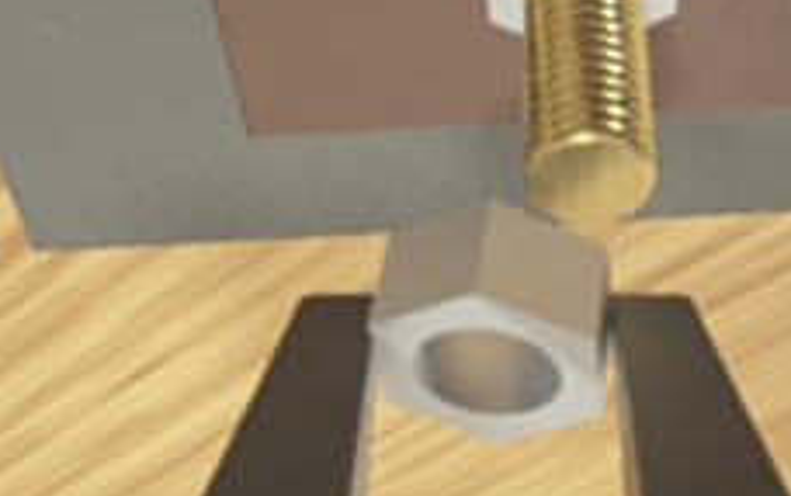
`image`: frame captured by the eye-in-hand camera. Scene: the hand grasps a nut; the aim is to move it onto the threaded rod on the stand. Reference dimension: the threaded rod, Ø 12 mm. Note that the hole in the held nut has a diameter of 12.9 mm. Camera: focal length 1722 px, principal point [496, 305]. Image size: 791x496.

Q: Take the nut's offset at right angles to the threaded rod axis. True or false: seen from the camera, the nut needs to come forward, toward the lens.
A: True
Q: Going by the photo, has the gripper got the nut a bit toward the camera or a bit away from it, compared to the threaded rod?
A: A bit away from the camera, 3.2 mm.
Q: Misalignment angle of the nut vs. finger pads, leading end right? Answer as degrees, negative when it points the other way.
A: 8
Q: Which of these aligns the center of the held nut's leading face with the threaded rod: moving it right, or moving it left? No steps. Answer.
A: Right
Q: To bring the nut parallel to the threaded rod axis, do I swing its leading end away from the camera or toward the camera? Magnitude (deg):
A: 3 degrees away
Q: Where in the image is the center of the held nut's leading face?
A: [503, 278]
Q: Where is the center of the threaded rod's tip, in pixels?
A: [591, 183]
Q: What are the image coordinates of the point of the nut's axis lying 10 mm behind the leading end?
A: [487, 371]
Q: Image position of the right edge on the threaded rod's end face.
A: [655, 181]
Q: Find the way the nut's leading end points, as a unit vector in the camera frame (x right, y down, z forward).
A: [0.14, -0.79, 0.59]
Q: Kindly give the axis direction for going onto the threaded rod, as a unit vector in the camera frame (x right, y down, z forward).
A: [0.00, -0.77, 0.64]
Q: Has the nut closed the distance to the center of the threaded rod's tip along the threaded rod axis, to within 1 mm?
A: No
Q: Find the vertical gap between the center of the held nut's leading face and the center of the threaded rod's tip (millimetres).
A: 8.3
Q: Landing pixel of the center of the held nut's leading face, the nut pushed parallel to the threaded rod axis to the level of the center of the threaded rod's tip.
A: [503, 210]
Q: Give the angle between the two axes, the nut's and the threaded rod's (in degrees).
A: 8
